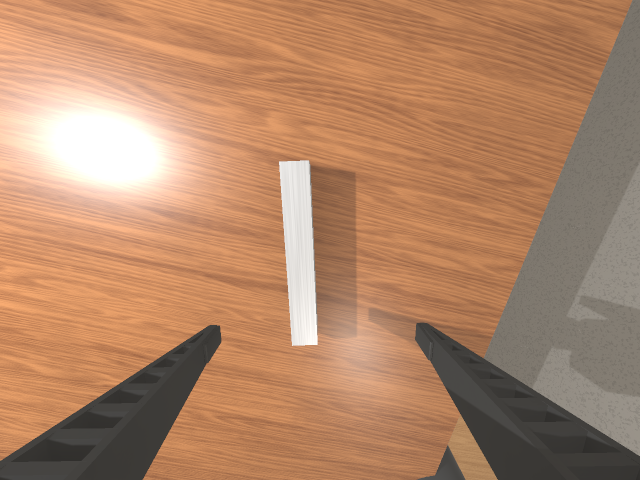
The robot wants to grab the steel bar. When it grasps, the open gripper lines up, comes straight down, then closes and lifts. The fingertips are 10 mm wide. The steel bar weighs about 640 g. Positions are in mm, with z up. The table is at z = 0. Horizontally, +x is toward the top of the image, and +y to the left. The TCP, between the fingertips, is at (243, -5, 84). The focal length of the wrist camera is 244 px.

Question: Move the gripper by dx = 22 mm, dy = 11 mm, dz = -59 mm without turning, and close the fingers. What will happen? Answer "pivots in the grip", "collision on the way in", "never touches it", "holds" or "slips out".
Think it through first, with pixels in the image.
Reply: Open fingertips: (234, 260) and (370, 258)
Their height above the table: 25 mm
Way in: clear.
The fingers overlap it by 5 mm from their tips.
Width at the pads: 20 mm
Once gripped, the pads press on it head-on.
Weight: about 640 g
Center of mass: (301, 254), 1 mm horizontally from the middle of where it's gripped
The pads can hold that.
Answer: holds
